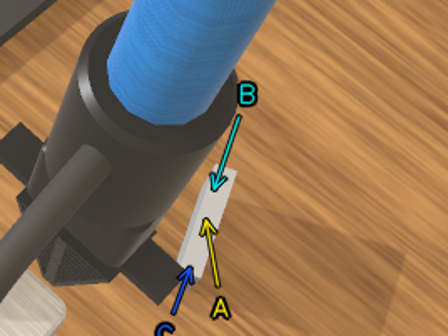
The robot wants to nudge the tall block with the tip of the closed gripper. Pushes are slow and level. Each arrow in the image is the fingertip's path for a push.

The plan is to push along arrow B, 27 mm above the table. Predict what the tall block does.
It slides along with almost no turn.
